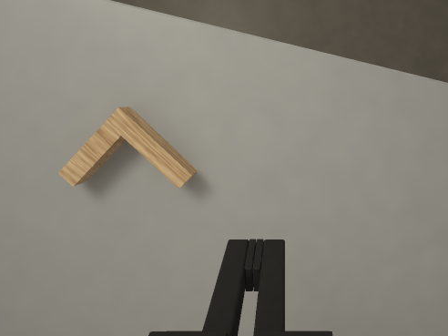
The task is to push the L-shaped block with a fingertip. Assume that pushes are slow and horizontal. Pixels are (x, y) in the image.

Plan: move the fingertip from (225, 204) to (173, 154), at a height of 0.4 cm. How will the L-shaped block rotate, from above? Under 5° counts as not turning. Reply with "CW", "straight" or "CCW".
CCW
